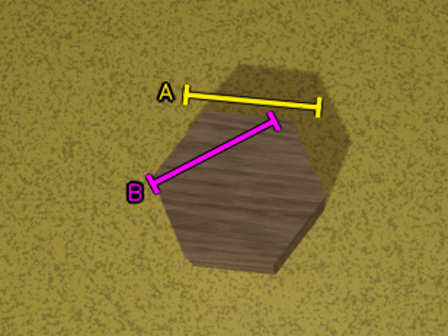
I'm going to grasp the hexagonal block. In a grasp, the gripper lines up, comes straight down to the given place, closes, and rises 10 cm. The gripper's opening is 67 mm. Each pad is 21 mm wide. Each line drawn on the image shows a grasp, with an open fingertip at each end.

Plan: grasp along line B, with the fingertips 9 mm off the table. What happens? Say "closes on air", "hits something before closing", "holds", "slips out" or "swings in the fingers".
hits something before closing
